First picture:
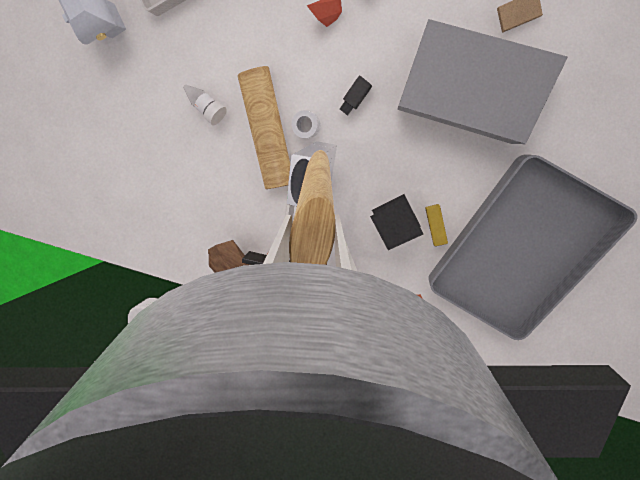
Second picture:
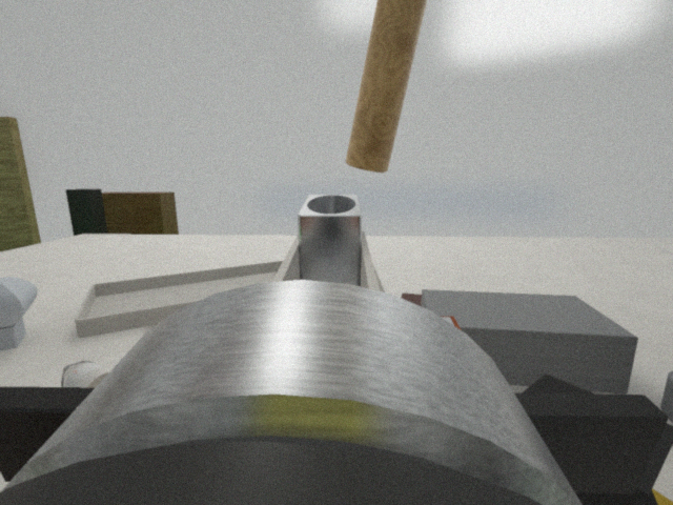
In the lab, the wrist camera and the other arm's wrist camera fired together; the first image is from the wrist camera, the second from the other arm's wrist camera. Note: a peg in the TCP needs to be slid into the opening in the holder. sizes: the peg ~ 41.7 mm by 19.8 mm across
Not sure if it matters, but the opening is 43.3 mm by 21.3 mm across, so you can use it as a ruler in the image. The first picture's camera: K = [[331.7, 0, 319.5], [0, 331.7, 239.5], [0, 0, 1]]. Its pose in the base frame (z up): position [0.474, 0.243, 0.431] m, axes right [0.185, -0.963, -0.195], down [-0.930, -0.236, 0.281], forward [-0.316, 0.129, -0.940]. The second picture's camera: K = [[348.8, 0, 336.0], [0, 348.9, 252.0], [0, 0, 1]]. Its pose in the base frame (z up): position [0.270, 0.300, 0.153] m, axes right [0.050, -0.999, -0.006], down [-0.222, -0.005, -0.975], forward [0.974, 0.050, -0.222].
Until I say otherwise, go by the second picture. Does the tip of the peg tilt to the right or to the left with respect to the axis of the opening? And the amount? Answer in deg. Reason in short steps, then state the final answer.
Tip at (365, 168)
50 mm back along its center line: (391, 48)
If it were straight, that would be at (368, 44)
The difference has a component of 23.2 px to the right
At about 2.4 px/mm, that's 23.2 / 2.4 = 9.7 mm
Its back end leans asin(9.7 / 50) = 11° that way, so its tip points to the left
So: Left, 11°
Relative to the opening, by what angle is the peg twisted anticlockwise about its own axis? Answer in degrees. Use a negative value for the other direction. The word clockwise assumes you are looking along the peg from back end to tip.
-2
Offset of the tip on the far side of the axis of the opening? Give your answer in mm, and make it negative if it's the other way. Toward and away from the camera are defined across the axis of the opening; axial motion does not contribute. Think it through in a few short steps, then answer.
The second picture: tip at (365, 168), opening at (331, 203)
The first picture: tip at (317, 175), opening at (301, 182)
Let g be the gap along the axis, d the offset away from the second picture's camera, and s the offset to the right in the second picture
s ≈ 15.3 mm
In the second picture it looks 16.0 mm out along the axis: 0.98 g + 0.19 d - 0.01 s = 16.0
In the first picture it looks -13.7 mm out along the axis: 0.34 g - 0.73 d - 0.6 s = -13.7
Solving: g = 14.0 mm, d = 12.7 mm
So: 12.7
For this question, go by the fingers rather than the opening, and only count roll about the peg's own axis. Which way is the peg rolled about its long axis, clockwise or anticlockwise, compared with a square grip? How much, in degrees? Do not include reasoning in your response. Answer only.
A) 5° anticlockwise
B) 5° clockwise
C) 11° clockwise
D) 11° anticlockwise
C
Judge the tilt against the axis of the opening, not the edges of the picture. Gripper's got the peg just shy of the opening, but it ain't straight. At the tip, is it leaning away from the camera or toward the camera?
Toward
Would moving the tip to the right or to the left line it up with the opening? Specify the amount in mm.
Left, 15.3 mm
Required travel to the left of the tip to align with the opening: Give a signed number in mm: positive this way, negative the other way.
15.3
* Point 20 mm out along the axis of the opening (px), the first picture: (295, 187)
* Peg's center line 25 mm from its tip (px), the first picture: (316, 181)
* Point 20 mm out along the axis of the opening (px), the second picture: (331, 156)
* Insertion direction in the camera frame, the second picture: [0.00, 0.95, 0.33]
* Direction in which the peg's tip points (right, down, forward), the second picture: [-0.19, 0.94, 0.29]
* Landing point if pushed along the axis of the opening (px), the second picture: (365, 198)
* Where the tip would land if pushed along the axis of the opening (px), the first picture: (320, 171)
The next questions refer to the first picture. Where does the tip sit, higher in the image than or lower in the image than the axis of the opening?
Higher
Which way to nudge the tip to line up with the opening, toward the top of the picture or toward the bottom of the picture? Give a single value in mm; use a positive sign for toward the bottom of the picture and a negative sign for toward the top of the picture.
10.2
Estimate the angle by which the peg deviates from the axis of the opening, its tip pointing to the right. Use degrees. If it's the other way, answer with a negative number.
-11
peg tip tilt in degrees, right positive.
-11
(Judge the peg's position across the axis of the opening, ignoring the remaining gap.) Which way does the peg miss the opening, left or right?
right
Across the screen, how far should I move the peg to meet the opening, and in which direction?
17.1 mm to the left
